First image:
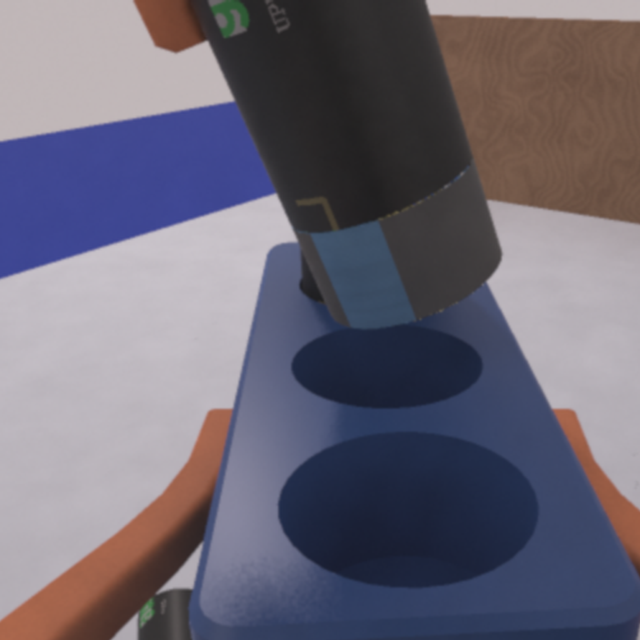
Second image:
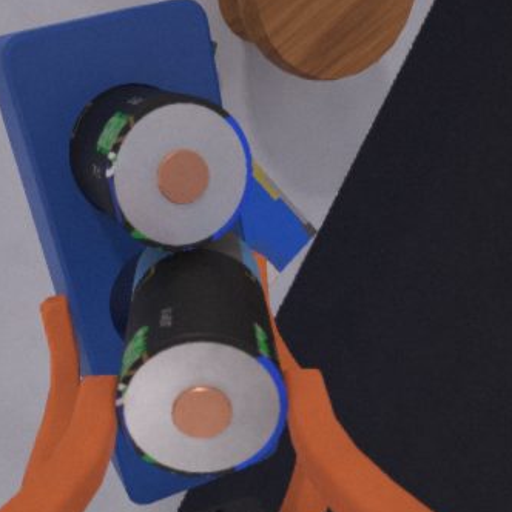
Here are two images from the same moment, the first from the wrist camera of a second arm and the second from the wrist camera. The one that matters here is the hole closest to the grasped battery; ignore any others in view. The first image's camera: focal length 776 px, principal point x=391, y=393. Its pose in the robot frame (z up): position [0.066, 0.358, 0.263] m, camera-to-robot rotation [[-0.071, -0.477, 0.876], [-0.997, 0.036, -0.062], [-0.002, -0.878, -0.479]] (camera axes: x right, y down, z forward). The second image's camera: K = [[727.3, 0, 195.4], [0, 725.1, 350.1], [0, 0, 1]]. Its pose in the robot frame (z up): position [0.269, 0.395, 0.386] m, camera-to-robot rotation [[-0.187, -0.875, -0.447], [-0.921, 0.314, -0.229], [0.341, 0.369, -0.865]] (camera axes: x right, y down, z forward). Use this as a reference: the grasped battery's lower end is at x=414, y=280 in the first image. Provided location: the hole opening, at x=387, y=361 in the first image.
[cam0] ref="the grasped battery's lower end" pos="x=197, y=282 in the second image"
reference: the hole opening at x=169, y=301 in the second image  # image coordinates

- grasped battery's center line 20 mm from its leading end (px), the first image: x=376, y=178
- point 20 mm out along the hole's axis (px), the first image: x=386, y=255
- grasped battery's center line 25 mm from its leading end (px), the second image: x=199, y=325
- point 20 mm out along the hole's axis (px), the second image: x=193, y=324
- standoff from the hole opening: 12.4 mm
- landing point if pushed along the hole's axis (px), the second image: x=182, y=269
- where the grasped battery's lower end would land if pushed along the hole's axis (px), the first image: x=414, y=342

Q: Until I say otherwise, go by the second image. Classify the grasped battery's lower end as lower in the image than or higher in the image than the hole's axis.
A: higher

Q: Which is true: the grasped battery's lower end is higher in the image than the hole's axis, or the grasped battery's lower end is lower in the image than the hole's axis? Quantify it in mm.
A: 8.9 mm higher

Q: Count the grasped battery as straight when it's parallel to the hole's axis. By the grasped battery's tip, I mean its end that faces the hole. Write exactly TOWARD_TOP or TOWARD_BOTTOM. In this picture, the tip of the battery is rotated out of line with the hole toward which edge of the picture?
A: TOWARD_TOP

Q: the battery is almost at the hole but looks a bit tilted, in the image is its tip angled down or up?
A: its tip is angled up.

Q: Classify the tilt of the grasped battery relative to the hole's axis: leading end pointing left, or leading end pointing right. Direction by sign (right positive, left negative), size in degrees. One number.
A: 19

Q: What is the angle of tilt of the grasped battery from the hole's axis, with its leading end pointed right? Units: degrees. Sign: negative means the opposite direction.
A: 19
